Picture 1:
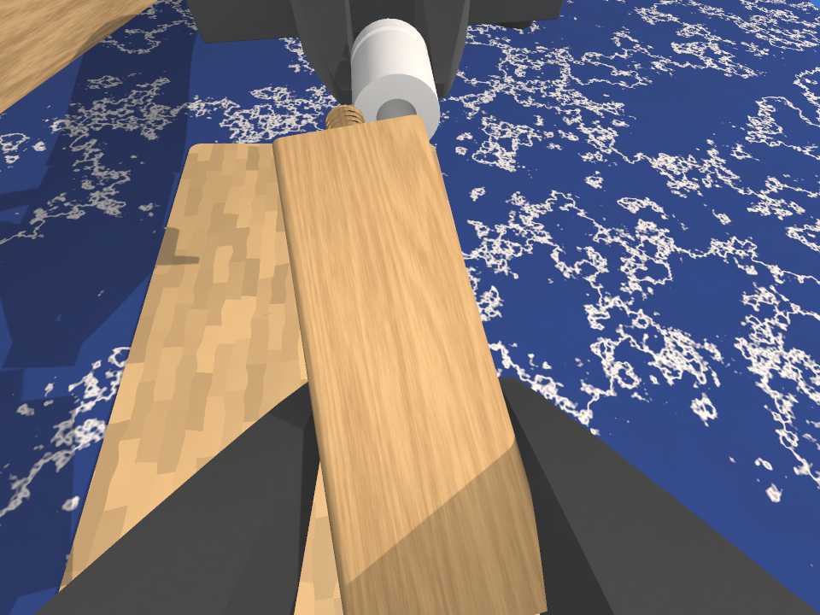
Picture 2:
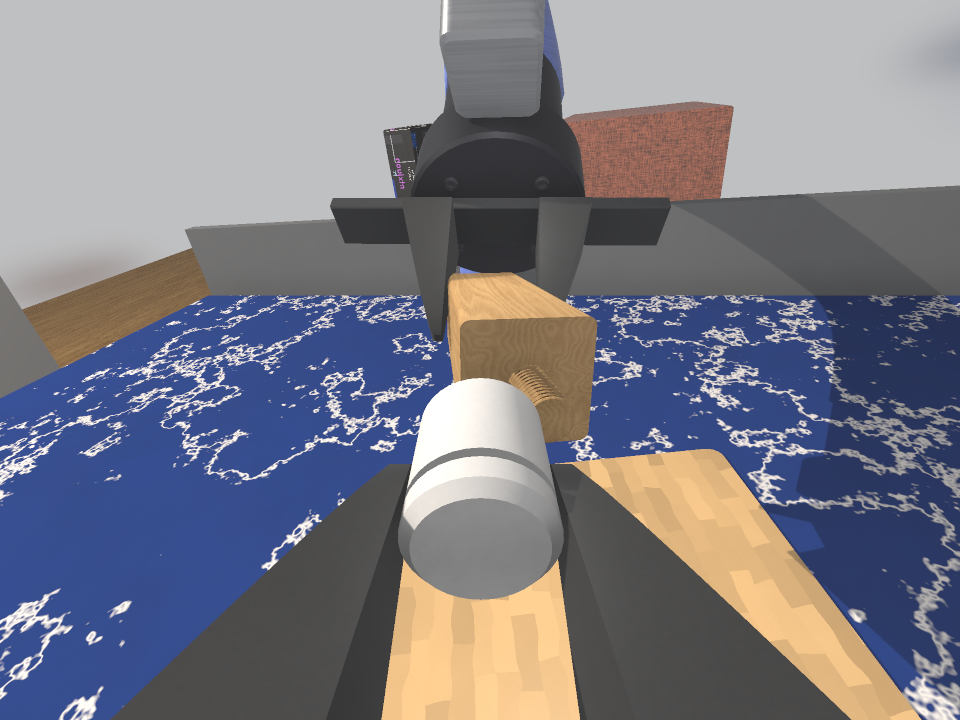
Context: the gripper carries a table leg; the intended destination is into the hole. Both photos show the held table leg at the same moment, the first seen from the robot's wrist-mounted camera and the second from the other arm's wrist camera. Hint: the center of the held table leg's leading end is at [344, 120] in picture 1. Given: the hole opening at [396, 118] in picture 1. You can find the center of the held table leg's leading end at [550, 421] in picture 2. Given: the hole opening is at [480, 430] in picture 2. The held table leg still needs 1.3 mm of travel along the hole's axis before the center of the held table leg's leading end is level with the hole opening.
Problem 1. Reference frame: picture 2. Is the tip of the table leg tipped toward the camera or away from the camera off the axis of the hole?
toward

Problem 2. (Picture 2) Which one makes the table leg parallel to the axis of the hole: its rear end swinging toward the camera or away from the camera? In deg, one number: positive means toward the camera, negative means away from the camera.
6

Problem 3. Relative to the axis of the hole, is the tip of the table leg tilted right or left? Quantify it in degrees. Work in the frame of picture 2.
right, 8°

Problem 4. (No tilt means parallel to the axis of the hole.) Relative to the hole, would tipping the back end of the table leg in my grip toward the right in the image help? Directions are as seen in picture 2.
Yes

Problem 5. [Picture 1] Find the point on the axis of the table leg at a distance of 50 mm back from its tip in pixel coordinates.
[384, 298]

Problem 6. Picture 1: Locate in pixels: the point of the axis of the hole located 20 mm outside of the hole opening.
[403, 172]

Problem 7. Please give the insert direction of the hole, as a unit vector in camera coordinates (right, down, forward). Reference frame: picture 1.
[-0.10, -0.87, 0.49]

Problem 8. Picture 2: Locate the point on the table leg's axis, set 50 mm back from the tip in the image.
[503, 344]

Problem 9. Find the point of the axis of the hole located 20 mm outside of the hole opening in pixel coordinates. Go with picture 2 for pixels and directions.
[480, 379]

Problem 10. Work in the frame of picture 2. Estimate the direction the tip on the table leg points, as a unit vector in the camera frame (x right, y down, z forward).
[0.13, 0.32, -0.94]

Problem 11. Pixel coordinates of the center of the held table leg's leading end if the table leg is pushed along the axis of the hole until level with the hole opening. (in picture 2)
[551, 425]

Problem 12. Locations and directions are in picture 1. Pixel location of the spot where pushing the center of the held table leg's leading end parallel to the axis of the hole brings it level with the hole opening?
[344, 117]

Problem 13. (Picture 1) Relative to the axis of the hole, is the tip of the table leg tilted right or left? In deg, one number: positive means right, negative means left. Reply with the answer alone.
-8

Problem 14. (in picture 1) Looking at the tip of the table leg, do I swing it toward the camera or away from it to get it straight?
Away

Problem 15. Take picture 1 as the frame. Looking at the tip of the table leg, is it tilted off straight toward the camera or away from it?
Toward
